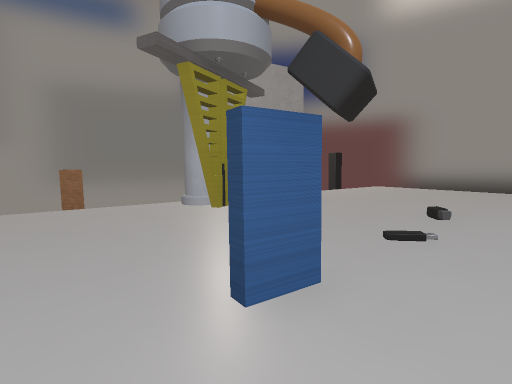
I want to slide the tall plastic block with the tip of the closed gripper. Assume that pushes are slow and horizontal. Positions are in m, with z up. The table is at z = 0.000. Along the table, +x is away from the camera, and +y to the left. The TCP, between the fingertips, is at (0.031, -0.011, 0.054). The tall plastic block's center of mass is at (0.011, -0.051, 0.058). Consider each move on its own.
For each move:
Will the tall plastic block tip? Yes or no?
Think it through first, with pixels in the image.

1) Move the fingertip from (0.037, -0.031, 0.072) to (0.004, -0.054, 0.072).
Center of mass: (277, 203)
Path: (248, 180) to (282, 182)
The push is 0.072 m up, and the edge of the base is 0.009 m past the center of mass.
Tipping takes table friction over about 0.1, and most tables have more.
Answer: Yes

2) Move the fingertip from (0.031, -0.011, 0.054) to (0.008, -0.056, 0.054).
Center of mass: (277, 203)
Path: (220, 206) to (285, 210)
The push is 0.054 m up, and the edge of the base is 0.010 m past the center of mass.
Tipping takes table friction over about 0.2, and most tables have more.
Answer: Yes
